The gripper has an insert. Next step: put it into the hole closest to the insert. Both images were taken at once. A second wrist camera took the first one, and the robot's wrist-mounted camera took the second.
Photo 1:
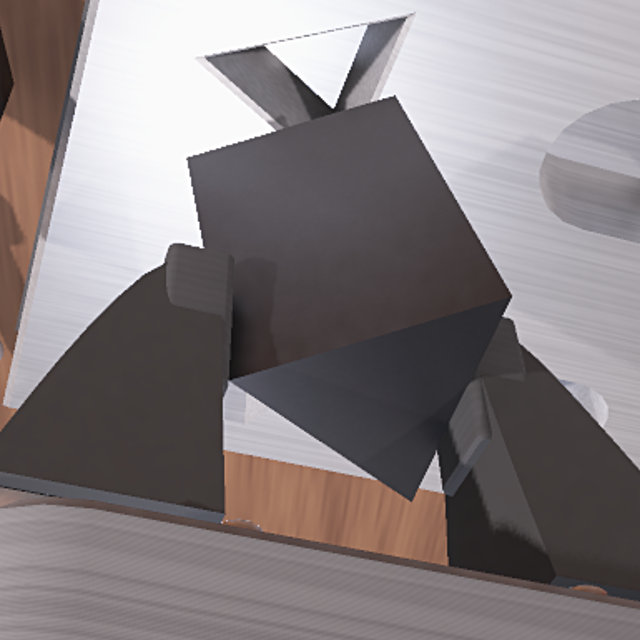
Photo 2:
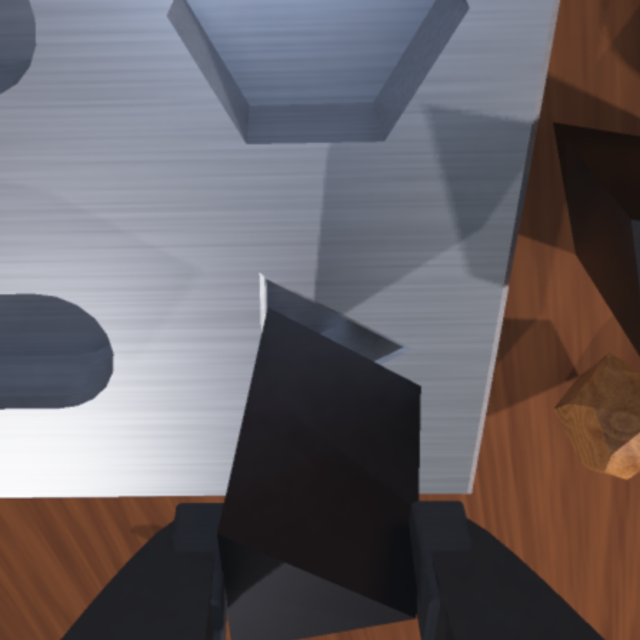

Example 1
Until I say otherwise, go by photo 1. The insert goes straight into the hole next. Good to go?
Not yet. Tilt the insert's rear end 10° left and 6° away from the camera, pivoting on its leading end. Shift the insert 0.27 cm right and 0.50 cm toward the camera. Then guide it straight in.
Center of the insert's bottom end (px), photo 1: x=304, y=177
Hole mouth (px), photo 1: x=316, y=89
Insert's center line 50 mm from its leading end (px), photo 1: x=377, y=375
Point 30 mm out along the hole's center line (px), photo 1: x=321, y=192
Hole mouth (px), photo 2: x=312, y=350
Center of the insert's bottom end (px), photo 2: x=319, y=378
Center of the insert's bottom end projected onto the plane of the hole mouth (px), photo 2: x=316, y=329
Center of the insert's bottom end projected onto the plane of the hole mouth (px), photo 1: x=302, y=113
